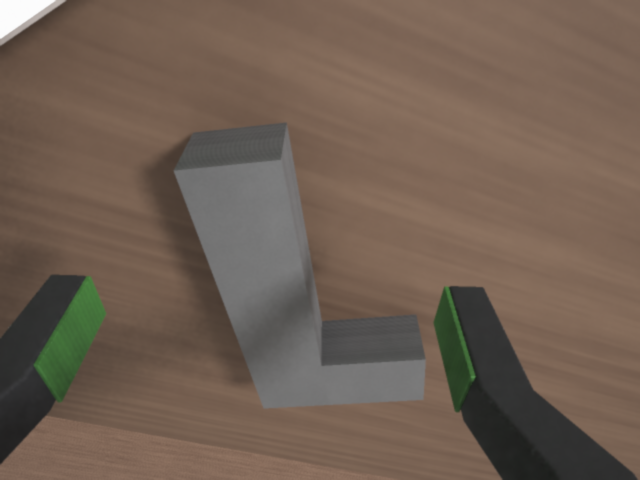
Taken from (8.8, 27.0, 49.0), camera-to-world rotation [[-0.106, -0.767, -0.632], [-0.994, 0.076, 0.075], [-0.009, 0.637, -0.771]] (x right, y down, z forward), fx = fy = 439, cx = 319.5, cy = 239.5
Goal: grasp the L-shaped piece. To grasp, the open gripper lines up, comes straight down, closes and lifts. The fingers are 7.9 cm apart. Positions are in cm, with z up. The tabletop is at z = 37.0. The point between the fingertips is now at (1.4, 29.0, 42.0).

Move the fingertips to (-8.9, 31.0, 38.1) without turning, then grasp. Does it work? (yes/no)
no
